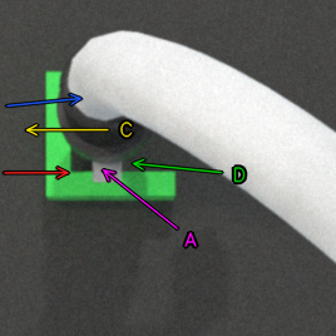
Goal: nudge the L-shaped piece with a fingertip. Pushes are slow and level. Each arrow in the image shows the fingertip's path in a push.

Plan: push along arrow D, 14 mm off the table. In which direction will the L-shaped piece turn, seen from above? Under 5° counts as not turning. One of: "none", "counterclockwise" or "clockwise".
none
